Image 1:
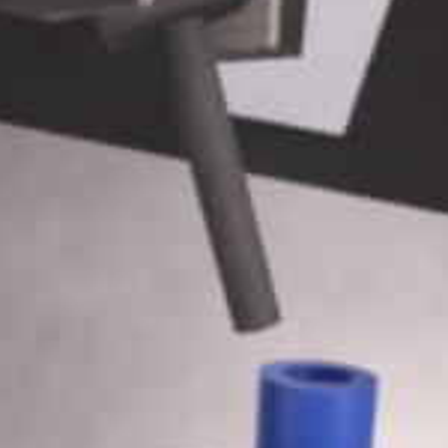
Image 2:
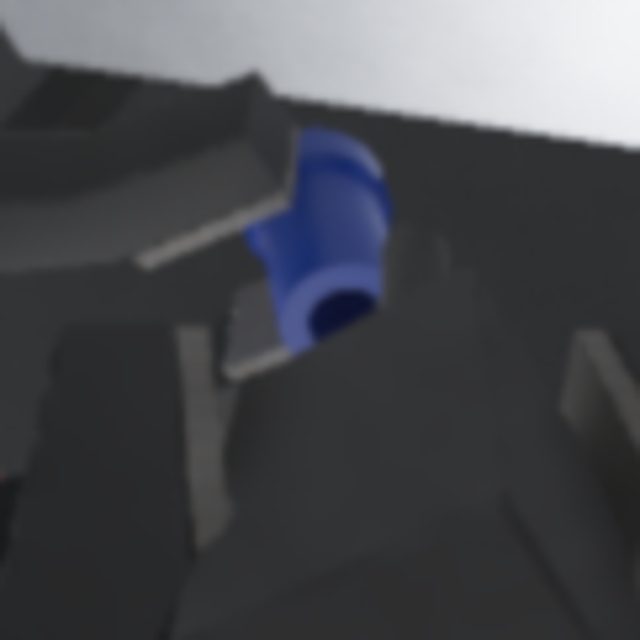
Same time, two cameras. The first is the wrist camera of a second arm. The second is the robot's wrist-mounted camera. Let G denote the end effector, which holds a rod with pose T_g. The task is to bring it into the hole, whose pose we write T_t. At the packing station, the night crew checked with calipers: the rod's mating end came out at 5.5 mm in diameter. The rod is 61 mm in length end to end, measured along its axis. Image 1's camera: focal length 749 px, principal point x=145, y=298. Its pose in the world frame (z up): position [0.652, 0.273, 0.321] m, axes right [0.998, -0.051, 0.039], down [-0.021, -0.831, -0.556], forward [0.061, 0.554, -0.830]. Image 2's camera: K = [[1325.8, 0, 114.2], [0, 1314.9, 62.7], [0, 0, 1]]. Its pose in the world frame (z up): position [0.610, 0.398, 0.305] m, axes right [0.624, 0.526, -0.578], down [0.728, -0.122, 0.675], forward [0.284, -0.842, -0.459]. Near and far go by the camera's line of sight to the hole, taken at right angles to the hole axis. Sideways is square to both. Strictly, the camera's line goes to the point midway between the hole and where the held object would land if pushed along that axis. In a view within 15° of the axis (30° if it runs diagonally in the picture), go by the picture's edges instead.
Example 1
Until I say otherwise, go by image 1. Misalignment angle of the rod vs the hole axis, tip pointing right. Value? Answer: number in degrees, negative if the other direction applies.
17

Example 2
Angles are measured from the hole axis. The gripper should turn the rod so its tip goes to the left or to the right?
So the tip goes to the left.

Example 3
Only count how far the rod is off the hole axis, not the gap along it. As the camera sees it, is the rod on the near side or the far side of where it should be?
the far side

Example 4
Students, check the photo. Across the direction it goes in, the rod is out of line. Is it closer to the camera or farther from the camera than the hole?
Farther

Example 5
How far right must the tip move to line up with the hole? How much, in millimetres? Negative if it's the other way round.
6.6

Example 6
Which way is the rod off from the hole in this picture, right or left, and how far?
Left, 6.6 mm

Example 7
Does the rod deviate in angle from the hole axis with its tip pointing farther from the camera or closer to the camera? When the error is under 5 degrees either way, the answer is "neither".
farther
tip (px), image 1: x=257, y=324
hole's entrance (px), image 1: x=317, y=374
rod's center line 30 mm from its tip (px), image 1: x=186, y=54
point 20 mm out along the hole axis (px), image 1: x=331, y=173
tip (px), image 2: x=414, y=252
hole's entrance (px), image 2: x=347, y=321
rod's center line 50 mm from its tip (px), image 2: x=426, y=586
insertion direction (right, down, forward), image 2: [-0.01, -0.40, 0.91]
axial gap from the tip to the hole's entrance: 3.1 mm
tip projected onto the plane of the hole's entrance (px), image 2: x=406, y=233
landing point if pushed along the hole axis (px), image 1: x=256, y=351

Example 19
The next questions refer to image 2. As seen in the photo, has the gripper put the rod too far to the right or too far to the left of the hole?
It has put it too far to the right.

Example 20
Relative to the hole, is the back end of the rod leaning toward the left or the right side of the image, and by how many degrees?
Toward the left side, 7 degrees

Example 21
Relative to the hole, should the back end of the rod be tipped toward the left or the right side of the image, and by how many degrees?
Toward the right side, 7 degrees
